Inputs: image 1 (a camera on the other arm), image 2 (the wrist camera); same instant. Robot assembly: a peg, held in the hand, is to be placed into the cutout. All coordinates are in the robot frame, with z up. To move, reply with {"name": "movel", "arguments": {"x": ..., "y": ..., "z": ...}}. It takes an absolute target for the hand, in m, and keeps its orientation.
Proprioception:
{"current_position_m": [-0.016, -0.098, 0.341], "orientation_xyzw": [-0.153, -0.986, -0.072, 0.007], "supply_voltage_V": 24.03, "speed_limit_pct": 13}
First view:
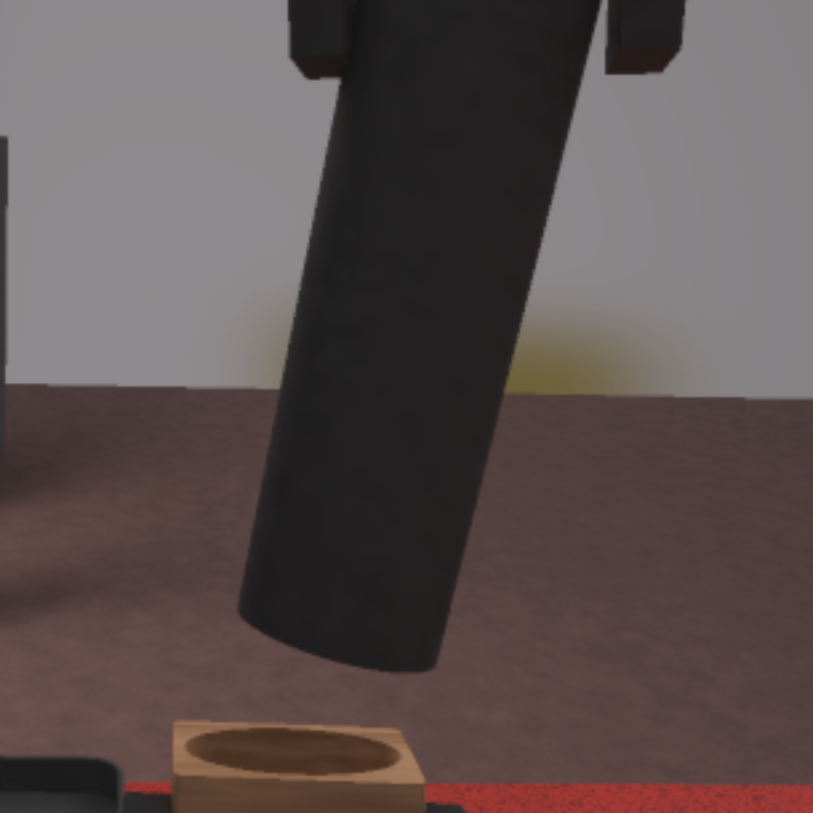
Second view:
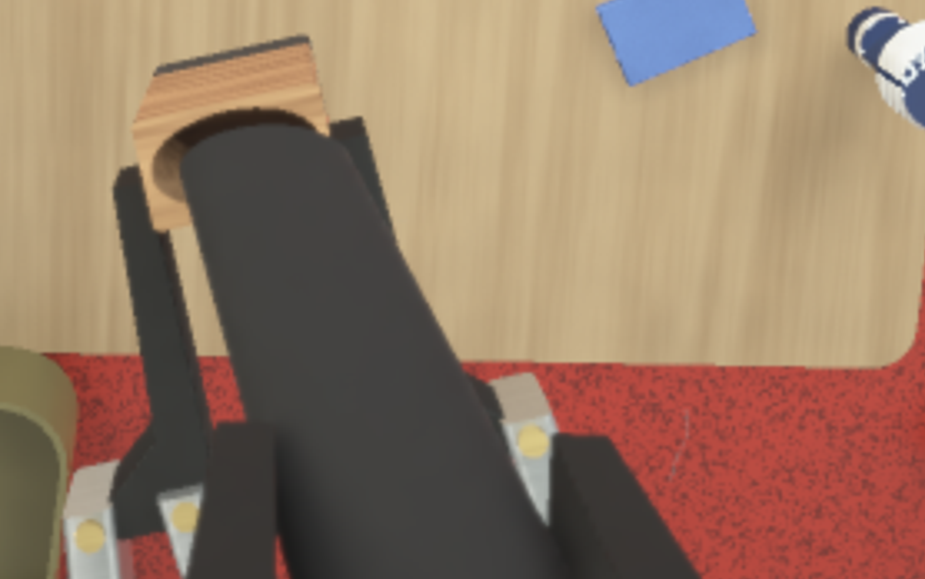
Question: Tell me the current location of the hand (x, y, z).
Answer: [-0.016, -0.098, 0.341]
